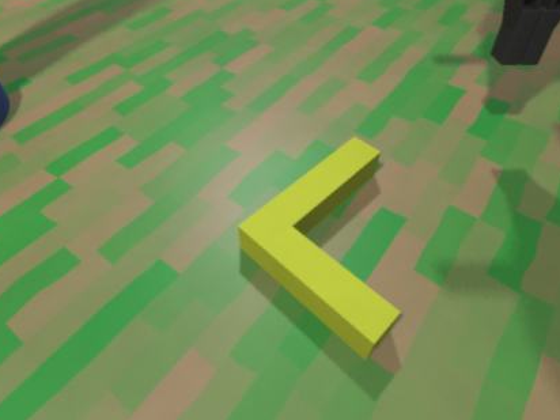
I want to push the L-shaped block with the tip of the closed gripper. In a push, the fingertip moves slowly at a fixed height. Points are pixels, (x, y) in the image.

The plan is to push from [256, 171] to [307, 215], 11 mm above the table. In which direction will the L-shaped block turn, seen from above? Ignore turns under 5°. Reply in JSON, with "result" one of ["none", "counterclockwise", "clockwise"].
{"result": "none"}
